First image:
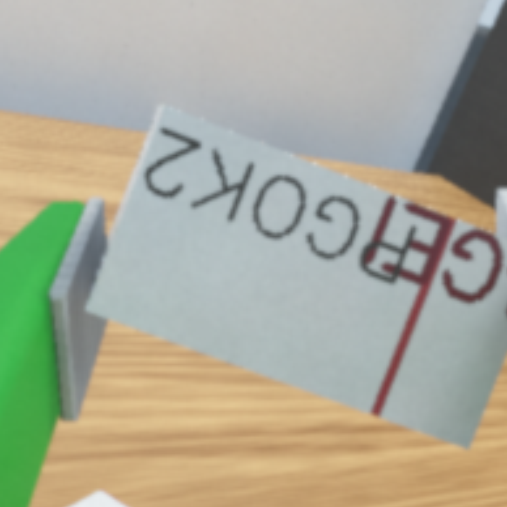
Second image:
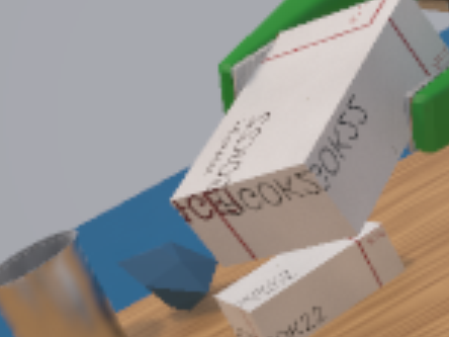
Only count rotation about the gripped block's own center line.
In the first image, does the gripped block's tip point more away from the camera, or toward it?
Away

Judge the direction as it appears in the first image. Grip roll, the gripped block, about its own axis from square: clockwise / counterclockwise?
Clockwise

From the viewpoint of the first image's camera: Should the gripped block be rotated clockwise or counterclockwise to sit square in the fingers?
Counterclockwise
